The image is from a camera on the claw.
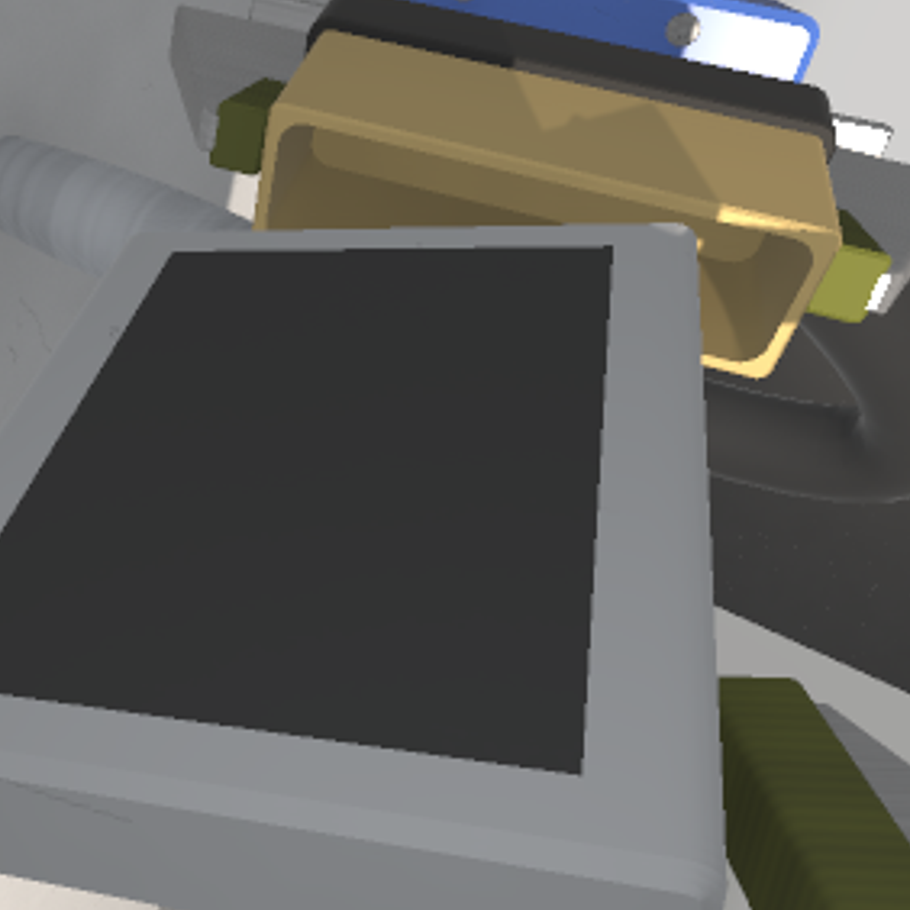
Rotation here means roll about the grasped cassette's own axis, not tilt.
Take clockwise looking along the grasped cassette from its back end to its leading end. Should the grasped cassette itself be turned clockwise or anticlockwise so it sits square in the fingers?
clockwise
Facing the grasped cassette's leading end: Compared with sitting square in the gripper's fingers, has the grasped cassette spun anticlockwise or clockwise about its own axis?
clockwise
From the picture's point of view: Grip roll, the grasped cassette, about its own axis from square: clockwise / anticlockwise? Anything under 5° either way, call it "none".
anticlockwise
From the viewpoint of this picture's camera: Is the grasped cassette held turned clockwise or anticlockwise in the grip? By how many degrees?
anticlockwise, 9°
